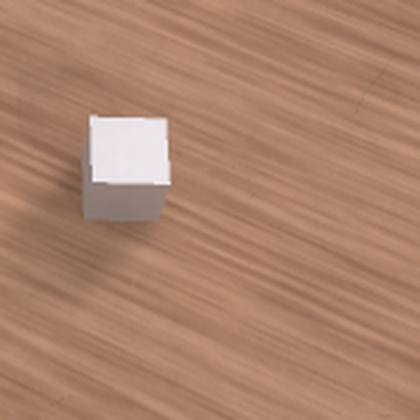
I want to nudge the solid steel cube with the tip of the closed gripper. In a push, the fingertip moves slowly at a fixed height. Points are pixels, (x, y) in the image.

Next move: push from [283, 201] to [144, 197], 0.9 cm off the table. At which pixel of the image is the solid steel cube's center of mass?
[124, 169]

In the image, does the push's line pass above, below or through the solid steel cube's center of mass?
Below it

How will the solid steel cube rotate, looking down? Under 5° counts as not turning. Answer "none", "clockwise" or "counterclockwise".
clockwise
